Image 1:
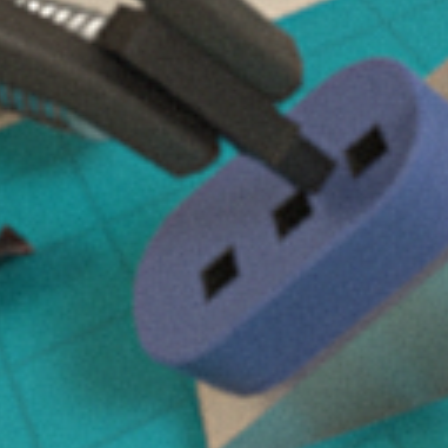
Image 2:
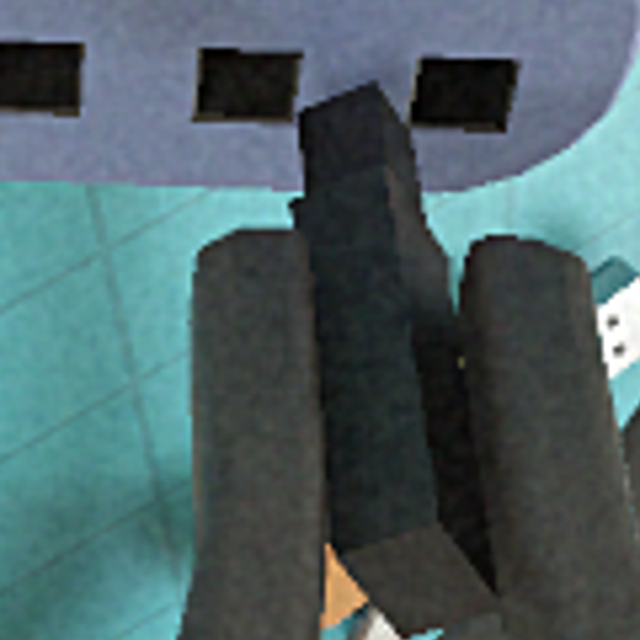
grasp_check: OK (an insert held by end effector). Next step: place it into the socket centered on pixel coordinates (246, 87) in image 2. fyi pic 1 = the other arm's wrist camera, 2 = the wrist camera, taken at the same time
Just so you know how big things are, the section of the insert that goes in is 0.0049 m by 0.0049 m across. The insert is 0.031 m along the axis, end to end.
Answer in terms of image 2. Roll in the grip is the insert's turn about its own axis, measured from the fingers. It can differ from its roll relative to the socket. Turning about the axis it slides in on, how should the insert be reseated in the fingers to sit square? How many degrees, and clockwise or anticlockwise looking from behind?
31.7 degrees clockwise

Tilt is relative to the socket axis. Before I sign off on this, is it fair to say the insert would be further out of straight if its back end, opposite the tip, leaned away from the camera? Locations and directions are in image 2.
No

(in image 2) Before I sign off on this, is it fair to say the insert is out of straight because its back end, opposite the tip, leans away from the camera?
No

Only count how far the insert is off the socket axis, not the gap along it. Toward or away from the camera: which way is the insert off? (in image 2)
Away from the camera

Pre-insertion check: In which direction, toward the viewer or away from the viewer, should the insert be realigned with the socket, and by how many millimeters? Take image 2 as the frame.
Toward the viewer, 1.2 mm

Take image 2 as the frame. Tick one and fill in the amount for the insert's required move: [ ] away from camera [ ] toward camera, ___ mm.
Toward camera, 1.2 mm

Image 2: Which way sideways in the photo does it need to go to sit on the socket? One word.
left

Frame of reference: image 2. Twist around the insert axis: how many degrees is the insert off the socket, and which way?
31.6°, counterclockwise

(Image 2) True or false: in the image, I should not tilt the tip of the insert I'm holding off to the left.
True
